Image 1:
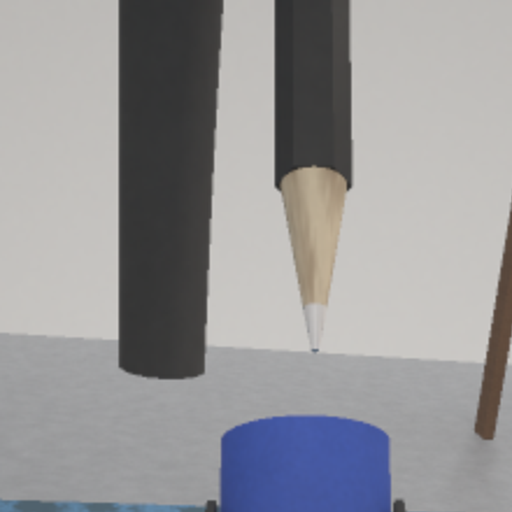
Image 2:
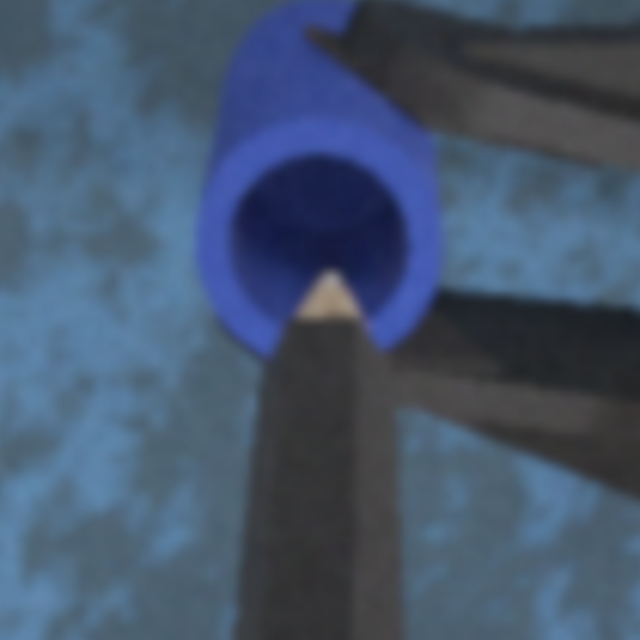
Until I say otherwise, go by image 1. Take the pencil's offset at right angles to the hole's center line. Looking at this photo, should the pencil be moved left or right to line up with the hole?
It should be moved left.
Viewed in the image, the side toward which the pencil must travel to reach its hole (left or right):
Left
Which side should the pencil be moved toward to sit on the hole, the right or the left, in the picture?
left
